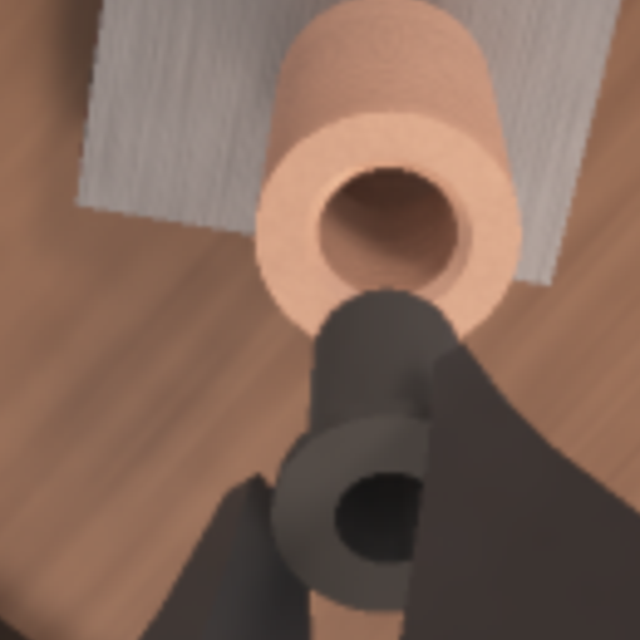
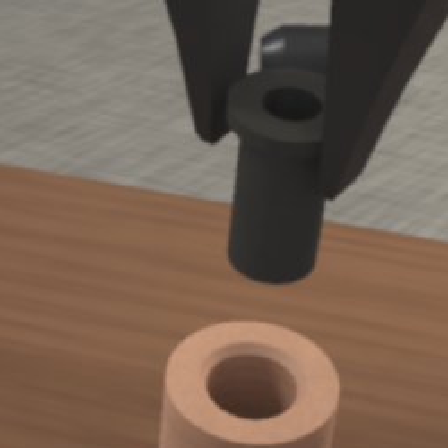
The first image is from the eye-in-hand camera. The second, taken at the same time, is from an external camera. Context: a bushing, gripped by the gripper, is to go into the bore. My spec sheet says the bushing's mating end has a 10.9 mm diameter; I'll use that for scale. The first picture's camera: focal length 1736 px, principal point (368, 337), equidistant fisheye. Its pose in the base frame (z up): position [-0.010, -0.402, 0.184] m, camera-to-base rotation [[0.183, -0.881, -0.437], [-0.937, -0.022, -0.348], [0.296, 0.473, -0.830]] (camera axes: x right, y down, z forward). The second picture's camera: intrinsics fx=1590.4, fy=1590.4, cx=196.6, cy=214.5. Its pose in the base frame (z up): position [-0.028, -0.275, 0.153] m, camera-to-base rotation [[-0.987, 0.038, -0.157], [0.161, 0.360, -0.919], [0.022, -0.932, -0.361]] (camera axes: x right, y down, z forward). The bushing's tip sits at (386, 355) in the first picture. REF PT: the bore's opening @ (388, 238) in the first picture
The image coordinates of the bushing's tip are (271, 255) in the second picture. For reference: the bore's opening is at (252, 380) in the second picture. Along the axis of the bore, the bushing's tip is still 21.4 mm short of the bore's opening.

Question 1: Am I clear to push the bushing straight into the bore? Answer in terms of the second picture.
Yes. It's lined up and straight, so push it straight in.
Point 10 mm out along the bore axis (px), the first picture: (389, 287)
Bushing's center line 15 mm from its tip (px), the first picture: (388, 459)
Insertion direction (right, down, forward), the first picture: [0.00, -0.44, 0.90]
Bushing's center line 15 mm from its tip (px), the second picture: (285, 155)
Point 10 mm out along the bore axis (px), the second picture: (259, 323)
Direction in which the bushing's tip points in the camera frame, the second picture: [-0.07, 0.78, 0.62]
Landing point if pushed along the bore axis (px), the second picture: (255, 381)
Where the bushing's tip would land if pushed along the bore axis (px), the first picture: (384, 240)
